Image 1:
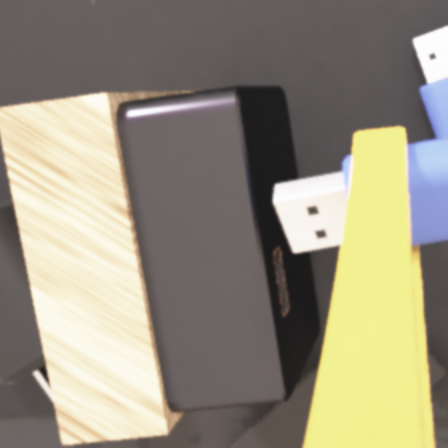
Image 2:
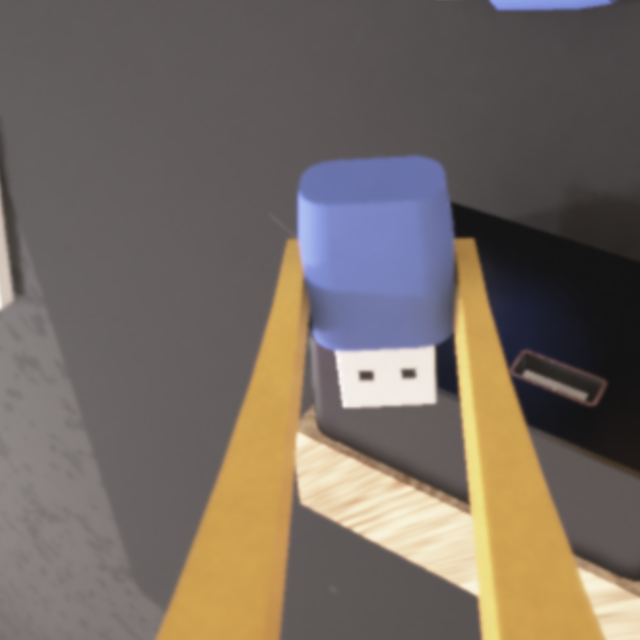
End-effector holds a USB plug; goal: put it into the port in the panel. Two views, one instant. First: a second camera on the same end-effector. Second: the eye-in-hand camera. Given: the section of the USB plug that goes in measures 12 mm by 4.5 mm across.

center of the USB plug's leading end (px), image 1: [284, 219]
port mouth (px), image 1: [281, 281]
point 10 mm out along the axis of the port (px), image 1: [330, 275]
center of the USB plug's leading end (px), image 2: [390, 394]
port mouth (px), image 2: [557, 377]
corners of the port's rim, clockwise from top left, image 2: [525, 351], [604, 382], [592, 404], [511, 372]
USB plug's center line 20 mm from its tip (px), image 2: [379, 272]
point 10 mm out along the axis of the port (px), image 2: [565, 326]
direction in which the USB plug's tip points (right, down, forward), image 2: [0.06, 0.80, 0.60]
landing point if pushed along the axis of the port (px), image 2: [390, 431]
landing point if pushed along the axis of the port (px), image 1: [241, 224]

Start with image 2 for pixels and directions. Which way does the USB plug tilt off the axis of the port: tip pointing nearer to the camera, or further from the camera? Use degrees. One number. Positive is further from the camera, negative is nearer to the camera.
-1.8

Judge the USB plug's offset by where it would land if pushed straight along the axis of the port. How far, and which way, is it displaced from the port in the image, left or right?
22.6 mm left

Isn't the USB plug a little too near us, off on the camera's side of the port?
Yes

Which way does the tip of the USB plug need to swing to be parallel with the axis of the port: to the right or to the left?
left

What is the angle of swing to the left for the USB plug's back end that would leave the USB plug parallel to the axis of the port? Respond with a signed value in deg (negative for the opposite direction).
-2.9

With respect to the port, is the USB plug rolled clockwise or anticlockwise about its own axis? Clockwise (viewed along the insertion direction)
anticlockwise

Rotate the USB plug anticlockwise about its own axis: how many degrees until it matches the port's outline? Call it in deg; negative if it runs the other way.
-31.5
